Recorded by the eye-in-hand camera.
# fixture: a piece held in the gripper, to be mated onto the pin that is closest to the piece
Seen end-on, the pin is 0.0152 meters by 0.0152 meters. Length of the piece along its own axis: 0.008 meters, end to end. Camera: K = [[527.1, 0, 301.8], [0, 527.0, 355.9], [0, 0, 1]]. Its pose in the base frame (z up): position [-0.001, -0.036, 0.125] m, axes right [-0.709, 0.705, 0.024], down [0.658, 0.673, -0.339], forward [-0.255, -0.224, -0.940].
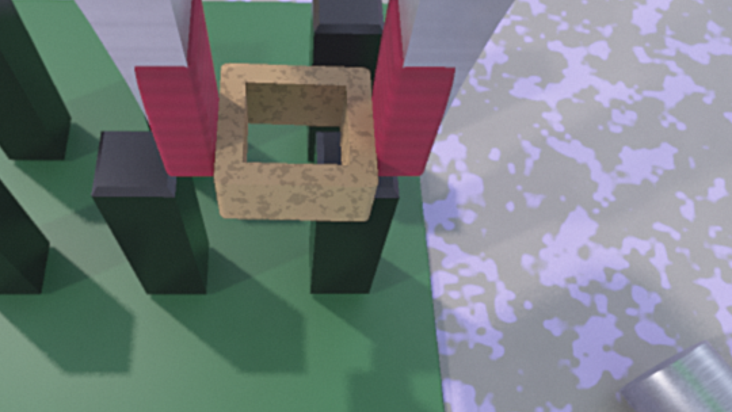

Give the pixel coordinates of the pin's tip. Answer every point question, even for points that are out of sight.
(357, 159)

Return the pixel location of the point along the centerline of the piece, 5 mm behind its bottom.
(295, 139)

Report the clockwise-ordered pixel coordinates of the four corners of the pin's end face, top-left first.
(323, 132), (389, 133), (393, 188), (325, 187)

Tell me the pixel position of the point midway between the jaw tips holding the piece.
(295, 143)

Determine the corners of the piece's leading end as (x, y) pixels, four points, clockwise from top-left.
(226, 105), (361, 110), (369, 222), (219, 219)

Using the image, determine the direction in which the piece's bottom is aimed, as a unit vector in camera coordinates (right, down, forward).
[-0.05, 0.37, 0.93]

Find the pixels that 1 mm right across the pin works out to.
5.3

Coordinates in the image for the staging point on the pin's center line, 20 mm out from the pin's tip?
(374, 69)

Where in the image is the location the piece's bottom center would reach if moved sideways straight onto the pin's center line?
(363, 128)

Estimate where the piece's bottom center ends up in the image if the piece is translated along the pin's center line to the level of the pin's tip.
(294, 191)

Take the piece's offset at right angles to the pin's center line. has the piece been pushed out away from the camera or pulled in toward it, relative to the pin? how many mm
pulled in toward the camera, 8.5 mm

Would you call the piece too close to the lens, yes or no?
Yes

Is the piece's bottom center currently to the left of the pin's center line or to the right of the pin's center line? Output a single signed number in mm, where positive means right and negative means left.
-11.2

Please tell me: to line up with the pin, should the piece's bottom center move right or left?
Right

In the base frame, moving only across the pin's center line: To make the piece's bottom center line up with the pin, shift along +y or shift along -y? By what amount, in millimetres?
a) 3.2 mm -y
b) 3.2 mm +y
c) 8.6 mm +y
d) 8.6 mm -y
b

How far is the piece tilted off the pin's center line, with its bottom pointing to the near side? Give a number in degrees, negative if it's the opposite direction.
1.9

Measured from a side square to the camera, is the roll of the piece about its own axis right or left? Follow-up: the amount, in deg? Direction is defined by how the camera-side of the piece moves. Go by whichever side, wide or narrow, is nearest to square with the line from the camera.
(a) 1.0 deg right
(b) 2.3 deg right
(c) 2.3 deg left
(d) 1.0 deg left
b

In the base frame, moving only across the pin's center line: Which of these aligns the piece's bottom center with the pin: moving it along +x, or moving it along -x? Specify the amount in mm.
13.7 mm -x

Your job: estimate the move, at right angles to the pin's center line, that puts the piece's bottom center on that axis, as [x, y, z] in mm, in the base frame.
[-13.7, 3.2, 0.0]

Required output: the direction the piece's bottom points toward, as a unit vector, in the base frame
[0.04, 0.01, -1.00]

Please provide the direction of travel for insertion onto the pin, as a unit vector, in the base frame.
[0.00, 0.00, -1.00]

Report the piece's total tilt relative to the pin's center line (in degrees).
2.2
